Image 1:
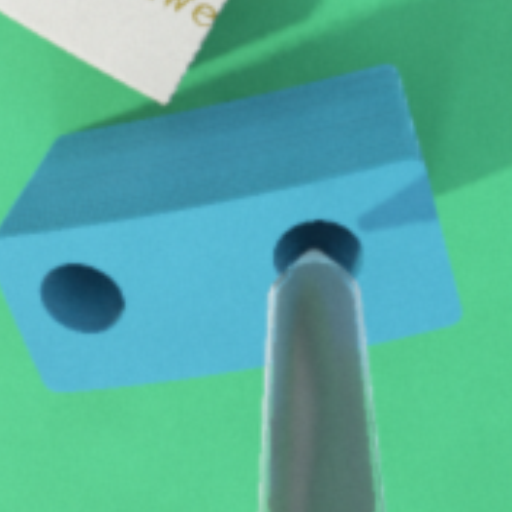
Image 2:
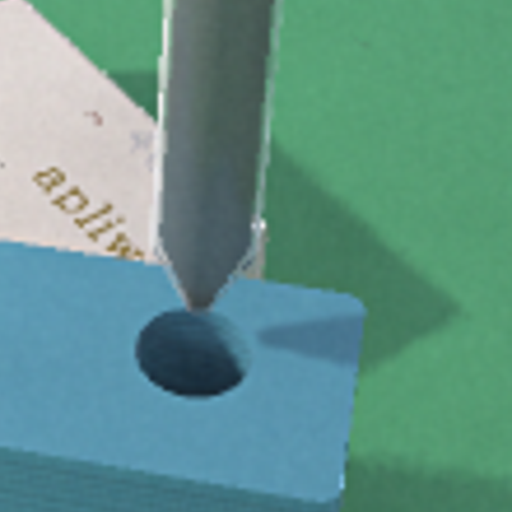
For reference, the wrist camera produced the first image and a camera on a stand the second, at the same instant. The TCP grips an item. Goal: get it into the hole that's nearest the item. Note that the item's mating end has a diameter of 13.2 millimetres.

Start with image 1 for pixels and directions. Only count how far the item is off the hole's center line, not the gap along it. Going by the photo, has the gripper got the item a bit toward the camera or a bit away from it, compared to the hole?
A bit toward the camera, 3 mm.
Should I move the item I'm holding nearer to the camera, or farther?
I should move it farther.
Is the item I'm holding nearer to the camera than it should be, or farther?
It's nearer than it should be.
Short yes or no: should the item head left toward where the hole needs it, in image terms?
No
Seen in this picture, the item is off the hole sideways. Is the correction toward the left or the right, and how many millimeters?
Toward the right, 1 mm
